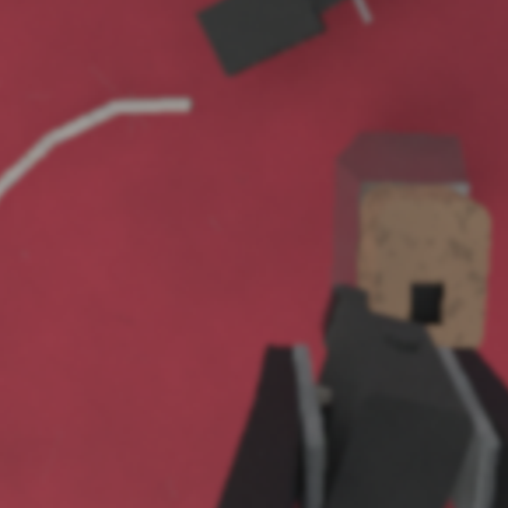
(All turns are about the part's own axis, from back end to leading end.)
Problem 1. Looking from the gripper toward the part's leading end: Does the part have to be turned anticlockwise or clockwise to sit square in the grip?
anticlockwise
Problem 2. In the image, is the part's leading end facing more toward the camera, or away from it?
away
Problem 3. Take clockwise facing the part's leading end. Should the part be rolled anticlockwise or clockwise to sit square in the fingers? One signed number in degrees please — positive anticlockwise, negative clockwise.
-14.3
